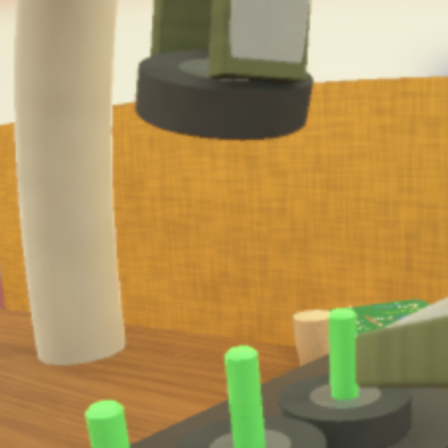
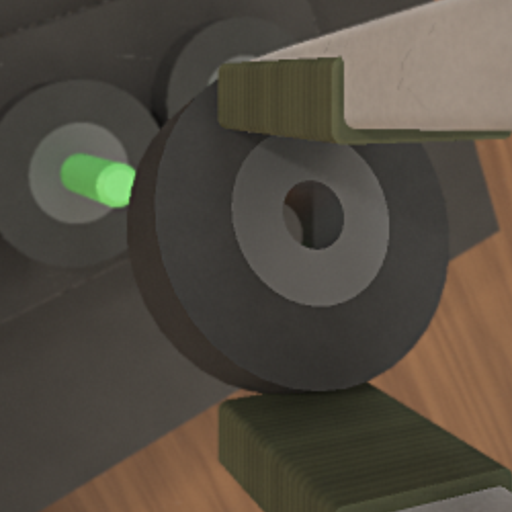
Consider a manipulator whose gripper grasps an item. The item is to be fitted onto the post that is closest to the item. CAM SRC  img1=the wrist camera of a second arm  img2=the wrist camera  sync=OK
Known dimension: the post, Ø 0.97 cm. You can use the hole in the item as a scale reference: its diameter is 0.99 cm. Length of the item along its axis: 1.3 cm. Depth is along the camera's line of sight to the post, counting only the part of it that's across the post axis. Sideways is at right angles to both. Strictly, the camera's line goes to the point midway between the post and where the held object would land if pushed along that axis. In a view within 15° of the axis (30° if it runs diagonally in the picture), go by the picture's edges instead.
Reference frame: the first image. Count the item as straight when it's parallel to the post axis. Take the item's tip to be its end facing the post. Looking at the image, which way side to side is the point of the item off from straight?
Left

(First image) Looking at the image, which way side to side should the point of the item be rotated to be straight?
Right

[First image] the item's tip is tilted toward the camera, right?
no

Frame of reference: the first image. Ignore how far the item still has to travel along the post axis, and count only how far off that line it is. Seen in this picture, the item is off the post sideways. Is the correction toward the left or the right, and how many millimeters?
Toward the right, 2 mm

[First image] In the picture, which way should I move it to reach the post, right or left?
right
